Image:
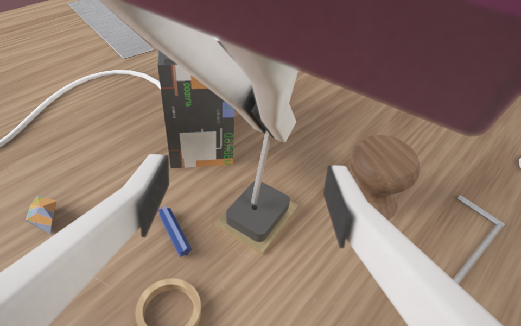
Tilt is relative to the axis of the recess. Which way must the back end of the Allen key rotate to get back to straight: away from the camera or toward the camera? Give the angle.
Toward the camera, 10°

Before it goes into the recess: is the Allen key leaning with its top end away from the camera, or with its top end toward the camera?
away

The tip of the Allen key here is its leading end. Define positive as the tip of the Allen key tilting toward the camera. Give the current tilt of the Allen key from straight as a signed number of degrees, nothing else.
10

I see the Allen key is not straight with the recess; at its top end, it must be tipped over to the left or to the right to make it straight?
It must be tipped to the left.
